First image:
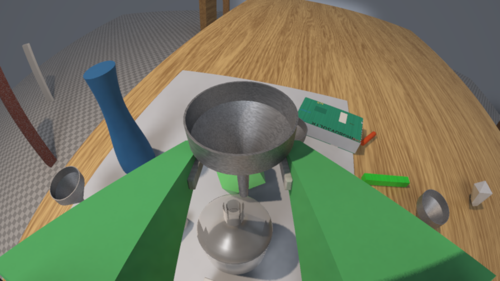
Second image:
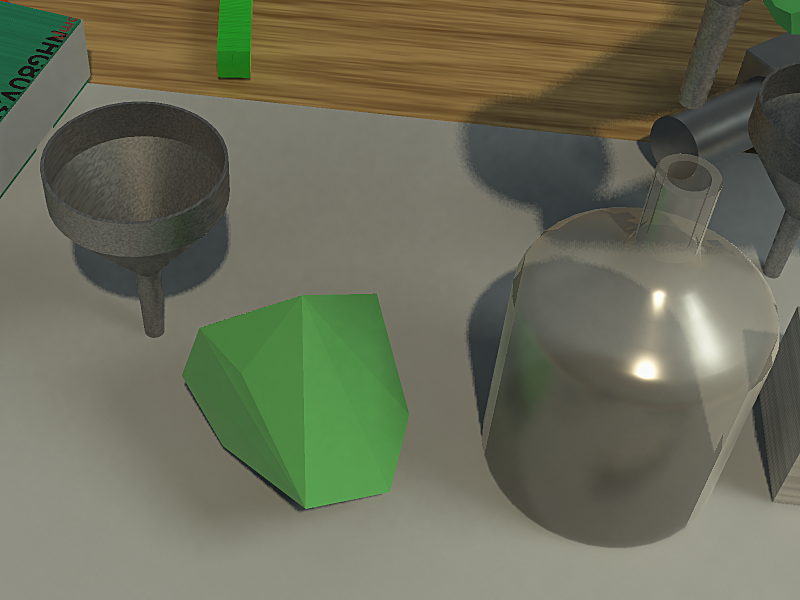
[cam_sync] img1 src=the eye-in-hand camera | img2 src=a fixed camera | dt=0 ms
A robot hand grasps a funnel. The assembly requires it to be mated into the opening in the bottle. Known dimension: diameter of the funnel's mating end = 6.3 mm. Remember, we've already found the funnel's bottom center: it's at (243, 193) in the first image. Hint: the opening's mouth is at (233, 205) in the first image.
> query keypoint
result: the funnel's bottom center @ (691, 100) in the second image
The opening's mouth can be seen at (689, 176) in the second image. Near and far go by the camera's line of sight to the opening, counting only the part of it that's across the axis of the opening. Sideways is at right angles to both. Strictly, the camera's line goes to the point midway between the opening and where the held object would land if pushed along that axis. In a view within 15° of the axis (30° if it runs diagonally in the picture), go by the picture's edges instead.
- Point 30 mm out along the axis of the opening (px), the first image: (232, 179)
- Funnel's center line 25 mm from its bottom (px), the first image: (242, 167)
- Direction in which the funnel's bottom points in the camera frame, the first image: [0.00, 0.69, 0.73]
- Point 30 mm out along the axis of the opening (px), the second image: (732, 48)
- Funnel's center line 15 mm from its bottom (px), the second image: (713, 36)
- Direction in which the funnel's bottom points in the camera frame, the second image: [-0.08, 0.64, 0.76]
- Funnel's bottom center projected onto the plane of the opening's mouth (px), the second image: (673, 155)
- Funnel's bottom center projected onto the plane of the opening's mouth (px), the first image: (243, 204)
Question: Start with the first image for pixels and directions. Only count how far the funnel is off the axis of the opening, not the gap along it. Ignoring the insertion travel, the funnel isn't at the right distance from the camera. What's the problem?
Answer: It's too far from the camera.
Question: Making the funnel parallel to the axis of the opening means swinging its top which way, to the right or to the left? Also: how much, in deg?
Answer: 2° right
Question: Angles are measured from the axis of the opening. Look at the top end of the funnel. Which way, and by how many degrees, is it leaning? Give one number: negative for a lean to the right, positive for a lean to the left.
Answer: +2°
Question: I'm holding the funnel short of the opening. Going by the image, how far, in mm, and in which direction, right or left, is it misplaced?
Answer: 6 mm, right
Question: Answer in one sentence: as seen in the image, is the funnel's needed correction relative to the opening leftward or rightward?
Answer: Its needed correction is leftward.
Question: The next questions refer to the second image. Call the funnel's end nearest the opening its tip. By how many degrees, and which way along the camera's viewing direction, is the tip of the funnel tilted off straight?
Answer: 2° away from the camera
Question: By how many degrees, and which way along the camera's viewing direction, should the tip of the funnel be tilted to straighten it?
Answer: 2° toward the camera
